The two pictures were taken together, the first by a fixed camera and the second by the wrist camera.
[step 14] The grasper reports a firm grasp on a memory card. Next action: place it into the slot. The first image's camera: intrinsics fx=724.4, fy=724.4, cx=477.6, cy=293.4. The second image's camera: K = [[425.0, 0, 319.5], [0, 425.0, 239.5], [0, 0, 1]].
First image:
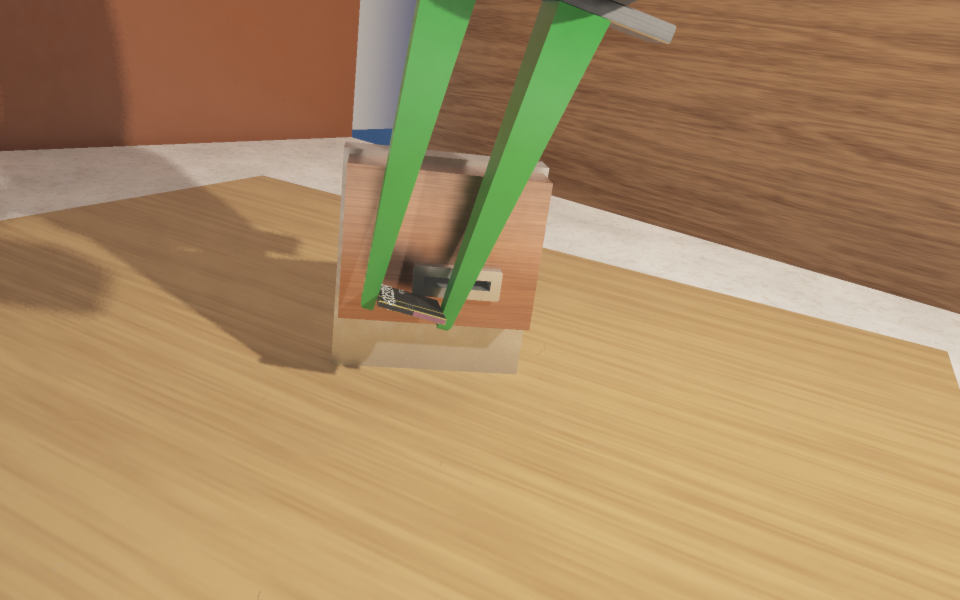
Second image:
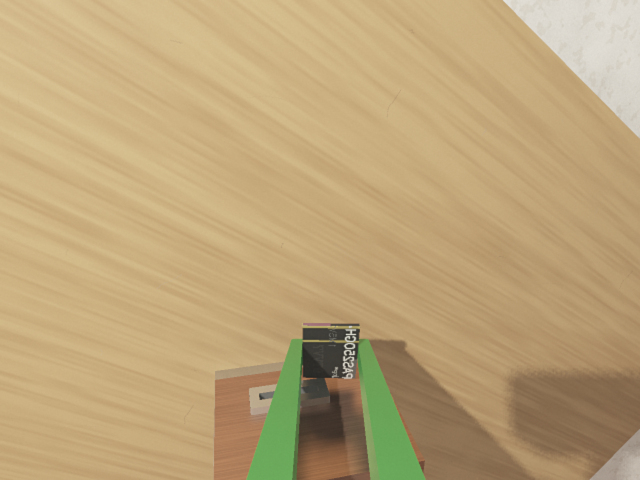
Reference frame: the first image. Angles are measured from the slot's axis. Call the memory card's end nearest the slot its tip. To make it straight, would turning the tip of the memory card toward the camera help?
Yes

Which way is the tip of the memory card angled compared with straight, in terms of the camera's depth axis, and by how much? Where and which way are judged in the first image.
Away from the camera, 9°

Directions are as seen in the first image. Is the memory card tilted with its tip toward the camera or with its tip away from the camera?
It's tilted 9° with its tip away from the camera.

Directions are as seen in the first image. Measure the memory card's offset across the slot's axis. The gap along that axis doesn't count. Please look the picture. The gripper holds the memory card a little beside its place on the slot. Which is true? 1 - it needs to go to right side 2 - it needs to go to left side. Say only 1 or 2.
1

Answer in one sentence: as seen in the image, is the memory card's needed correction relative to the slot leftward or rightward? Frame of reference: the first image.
Its needed correction is rightward.

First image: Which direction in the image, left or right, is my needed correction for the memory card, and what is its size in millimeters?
Right, 19.9 mm

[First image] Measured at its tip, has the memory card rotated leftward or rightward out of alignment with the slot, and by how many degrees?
Leftward, 3°

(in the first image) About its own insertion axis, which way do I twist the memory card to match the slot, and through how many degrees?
Counterclockwise, through 12 degrees.

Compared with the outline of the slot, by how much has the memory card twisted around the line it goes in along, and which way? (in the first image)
Clockwise, 12°.

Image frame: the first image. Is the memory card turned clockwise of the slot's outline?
Yes.
